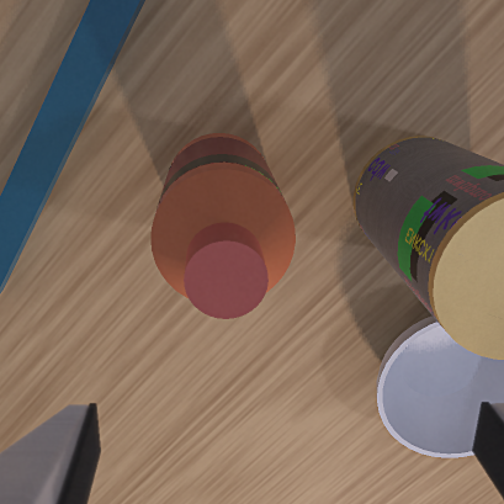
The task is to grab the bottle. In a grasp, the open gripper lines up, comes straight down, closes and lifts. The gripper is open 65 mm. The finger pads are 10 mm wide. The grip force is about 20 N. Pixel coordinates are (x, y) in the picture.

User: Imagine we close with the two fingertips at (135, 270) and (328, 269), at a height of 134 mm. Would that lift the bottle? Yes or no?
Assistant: Yes
